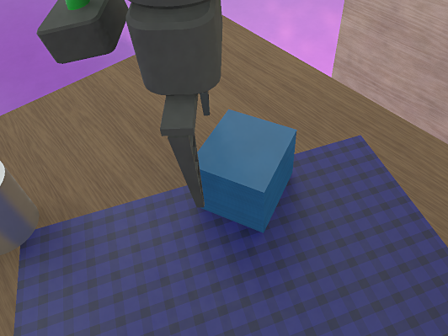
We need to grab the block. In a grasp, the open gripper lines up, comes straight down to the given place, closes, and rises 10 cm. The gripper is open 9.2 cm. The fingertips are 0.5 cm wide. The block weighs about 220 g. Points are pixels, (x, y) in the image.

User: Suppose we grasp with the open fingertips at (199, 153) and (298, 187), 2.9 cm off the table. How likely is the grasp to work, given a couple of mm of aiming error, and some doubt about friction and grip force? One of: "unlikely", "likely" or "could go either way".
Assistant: likely
